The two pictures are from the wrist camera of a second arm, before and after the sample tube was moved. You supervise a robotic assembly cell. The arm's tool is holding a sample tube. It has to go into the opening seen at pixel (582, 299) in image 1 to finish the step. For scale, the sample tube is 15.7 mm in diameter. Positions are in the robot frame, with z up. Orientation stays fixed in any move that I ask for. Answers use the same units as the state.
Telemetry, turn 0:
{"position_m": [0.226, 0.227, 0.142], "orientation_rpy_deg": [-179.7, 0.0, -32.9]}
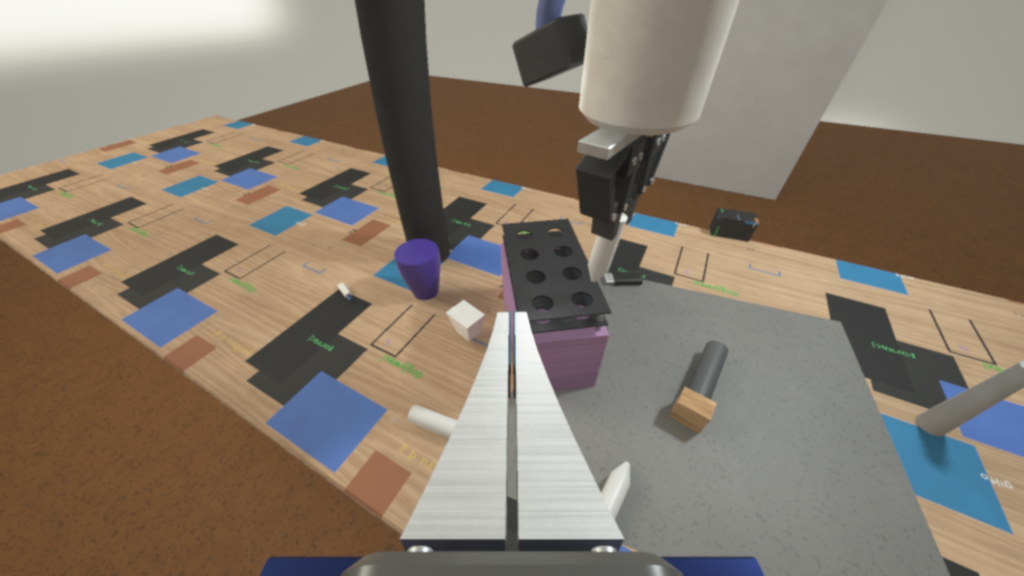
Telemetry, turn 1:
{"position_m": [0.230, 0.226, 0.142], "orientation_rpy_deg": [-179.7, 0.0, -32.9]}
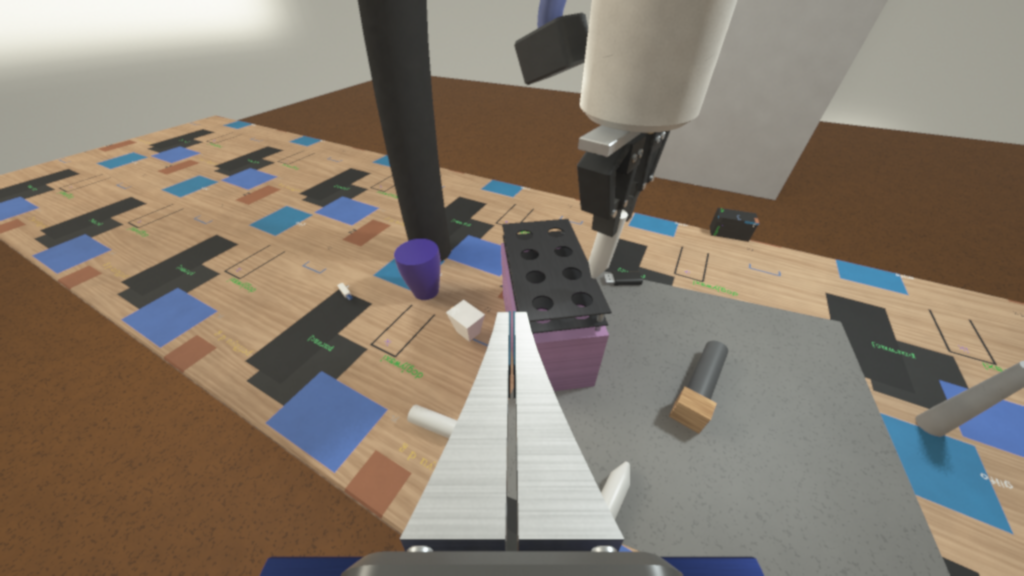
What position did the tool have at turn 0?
[0.226, 0.227, 0.142]

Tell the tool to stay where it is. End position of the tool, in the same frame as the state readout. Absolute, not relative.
[0.230, 0.226, 0.142]

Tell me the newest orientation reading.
[-179.7, 0.0, -32.9]
